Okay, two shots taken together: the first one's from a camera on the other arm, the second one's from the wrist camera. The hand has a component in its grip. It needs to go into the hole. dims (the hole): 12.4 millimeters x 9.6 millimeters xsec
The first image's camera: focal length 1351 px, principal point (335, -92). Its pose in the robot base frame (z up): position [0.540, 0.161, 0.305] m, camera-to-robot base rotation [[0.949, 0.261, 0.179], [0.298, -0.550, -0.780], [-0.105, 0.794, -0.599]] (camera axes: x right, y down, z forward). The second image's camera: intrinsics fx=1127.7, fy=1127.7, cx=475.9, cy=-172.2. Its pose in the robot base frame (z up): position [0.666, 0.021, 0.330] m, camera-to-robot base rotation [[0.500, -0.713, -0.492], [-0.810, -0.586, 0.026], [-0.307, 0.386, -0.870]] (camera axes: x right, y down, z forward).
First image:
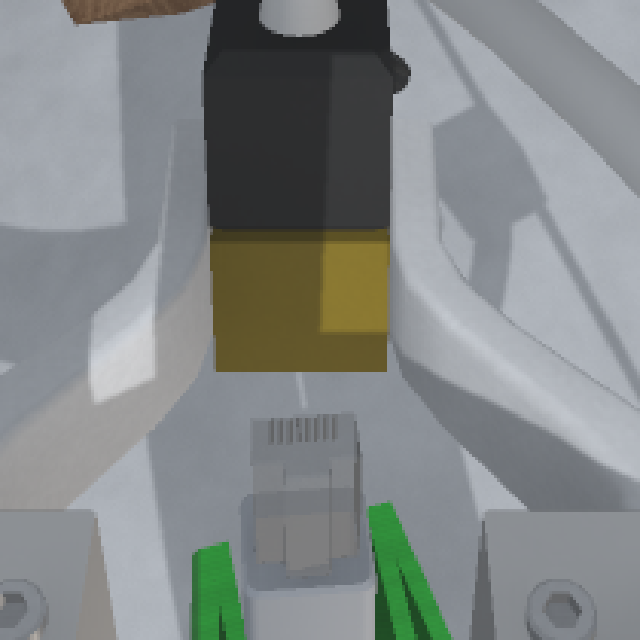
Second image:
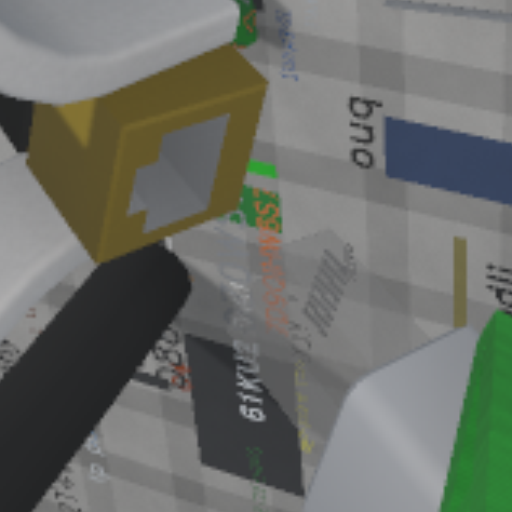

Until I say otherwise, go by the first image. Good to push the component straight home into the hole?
No. Roll the component 5.1 degrees anticlockwise, as seen from its back end. Then push it straight in.
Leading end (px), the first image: (305, 437)
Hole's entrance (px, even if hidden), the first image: (303, 318)
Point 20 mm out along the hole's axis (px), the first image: (305, 462)
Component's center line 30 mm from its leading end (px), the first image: (306, 628)
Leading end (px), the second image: (283, 287)
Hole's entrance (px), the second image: (186, 173)
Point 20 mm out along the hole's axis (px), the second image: (303, 315)
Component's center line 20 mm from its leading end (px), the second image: (425, 459)
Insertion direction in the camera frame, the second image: [-0.67, -0.44, 0.59]
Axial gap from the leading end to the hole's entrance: 1.65 cm
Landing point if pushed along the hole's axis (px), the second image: (188, 172)
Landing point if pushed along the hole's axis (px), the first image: (303, 316)

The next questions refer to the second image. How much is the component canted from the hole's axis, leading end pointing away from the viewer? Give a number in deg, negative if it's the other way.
-0.2

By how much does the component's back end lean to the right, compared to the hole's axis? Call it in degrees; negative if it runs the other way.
0.0
